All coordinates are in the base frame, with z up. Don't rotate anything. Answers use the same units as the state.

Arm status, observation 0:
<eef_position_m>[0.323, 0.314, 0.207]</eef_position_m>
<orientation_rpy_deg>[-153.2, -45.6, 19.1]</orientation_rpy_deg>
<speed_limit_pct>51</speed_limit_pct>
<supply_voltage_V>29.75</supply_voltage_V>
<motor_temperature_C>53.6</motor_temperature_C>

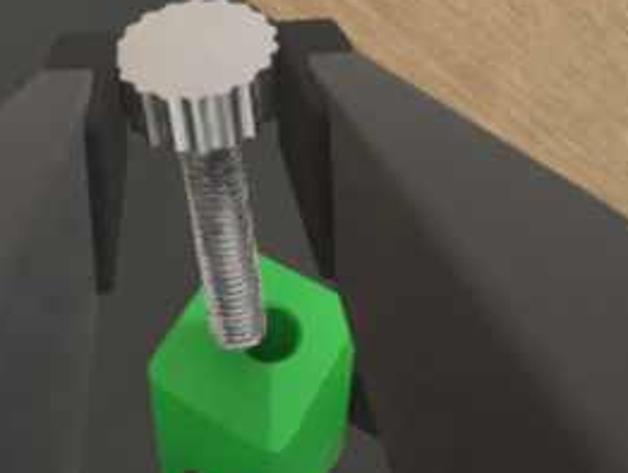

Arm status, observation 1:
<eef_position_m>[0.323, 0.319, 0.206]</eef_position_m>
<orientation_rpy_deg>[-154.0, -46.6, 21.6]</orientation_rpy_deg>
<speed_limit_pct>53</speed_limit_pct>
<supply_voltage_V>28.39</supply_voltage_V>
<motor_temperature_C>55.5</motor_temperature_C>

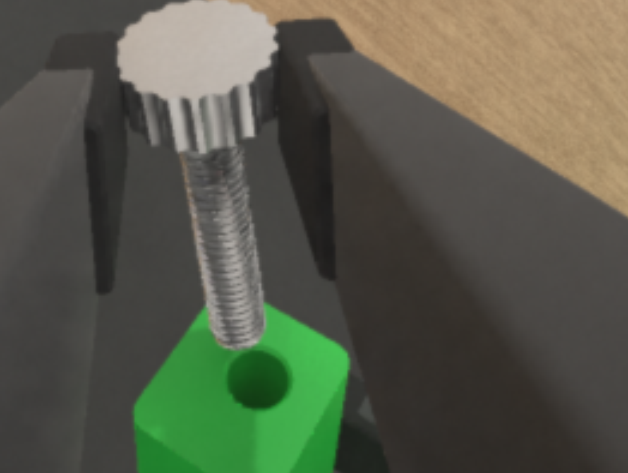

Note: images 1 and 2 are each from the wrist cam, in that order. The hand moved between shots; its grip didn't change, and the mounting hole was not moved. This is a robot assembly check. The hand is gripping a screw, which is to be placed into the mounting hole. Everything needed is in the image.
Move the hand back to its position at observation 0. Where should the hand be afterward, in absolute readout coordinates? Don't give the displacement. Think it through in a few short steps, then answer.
Now at [0.323, 0.319, 0.206]
Move by [0.000, -0.005, 0.001]
x: 0.323 + 0.000 = 0.323
y: 0.319 - 0.005 = 0.314
z: 0.206 + 0.001 = 0.207
Answer: [0.323, 0.314, 0.207]
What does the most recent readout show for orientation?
[-154.0, -46.6, 21.6]
